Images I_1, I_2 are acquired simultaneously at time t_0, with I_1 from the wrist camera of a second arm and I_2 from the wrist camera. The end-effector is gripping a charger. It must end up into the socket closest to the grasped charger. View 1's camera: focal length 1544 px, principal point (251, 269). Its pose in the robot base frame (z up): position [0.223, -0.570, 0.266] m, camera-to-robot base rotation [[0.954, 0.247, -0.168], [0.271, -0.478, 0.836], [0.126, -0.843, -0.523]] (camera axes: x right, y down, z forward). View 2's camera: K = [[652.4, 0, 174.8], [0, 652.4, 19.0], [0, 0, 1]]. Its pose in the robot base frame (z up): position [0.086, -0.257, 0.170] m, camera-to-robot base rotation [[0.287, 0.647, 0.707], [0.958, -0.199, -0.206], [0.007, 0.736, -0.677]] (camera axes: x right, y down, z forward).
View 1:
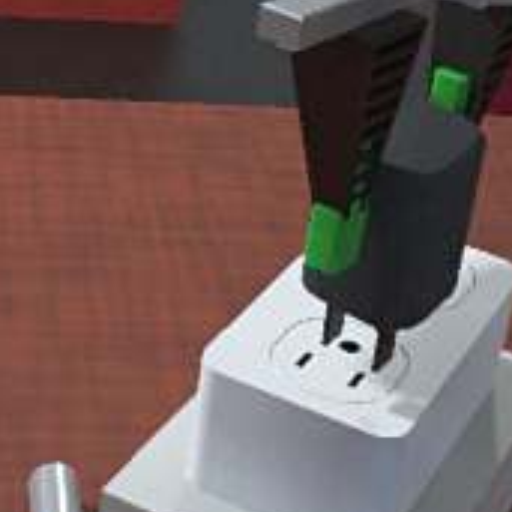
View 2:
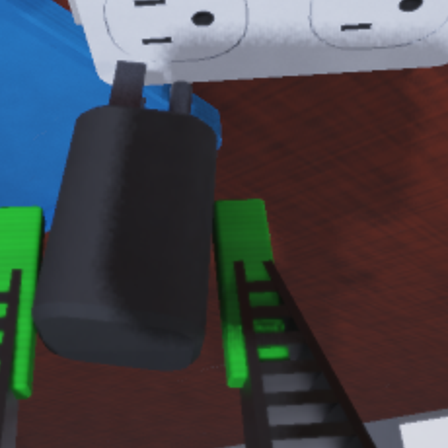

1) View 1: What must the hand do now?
Tilt the charger's tail end 6.0° away from the viewer, pivoting on its tip. Roll it 8.3° anticlockwise, as seen from its tail end. Move the charger 5.6 mm to the left and 7.5 mm away from the viewer. Then push it straight in.
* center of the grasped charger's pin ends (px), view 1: (369, 341)
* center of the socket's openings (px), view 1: (339, 358)
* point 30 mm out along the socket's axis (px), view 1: (361, 244)
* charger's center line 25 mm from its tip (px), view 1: (384, 248)
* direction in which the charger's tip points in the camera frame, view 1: [-0.08, 0.79, 0.61]
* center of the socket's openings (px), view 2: (176, 20)
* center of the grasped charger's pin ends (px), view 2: (155, 82)
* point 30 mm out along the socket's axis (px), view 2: (177, 136)
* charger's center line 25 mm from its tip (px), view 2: (140, 186)
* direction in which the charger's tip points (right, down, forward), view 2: [0.10, -0.74, 0.66]
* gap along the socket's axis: 11.0 mm
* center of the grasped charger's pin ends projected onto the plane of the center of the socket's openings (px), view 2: (156, 44)
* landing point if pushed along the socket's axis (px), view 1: (360, 382)
